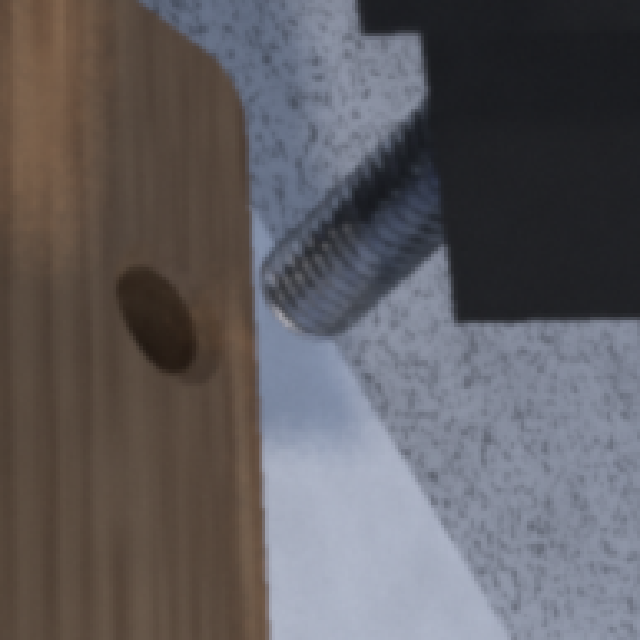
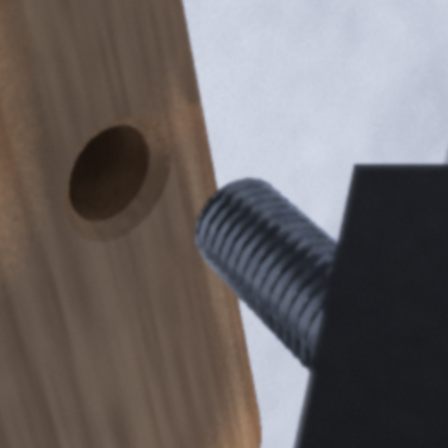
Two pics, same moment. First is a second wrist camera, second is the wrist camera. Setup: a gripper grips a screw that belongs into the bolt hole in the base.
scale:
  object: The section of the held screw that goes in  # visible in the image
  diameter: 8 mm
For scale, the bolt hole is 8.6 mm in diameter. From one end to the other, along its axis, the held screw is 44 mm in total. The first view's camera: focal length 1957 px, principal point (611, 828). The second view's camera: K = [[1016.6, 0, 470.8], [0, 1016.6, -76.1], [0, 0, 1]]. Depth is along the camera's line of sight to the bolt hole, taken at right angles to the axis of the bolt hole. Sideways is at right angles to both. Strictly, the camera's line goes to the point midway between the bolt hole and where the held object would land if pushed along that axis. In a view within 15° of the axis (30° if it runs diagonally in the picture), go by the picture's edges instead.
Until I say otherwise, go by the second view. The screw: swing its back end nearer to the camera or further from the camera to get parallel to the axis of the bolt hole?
further
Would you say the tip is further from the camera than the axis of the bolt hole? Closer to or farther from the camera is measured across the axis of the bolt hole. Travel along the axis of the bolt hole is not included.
yes
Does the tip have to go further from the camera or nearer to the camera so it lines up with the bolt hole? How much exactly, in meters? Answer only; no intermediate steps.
0.003 m nearer
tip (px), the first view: (303, 296)
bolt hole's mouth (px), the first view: (170, 313)
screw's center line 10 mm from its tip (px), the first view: (378, 226)
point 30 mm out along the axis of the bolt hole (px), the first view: (491, 159)
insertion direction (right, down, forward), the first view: [-0.84, 0.22, 0.49]
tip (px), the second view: (236, 219)
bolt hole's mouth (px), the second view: (120, 177)
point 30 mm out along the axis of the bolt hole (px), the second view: (399, 296)
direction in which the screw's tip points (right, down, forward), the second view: [-0.64, -0.23, 0.74]
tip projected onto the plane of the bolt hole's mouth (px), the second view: (145, 181)
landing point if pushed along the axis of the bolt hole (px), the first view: (192, 348)
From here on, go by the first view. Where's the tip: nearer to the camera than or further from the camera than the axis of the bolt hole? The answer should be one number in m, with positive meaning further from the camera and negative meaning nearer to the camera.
0.001
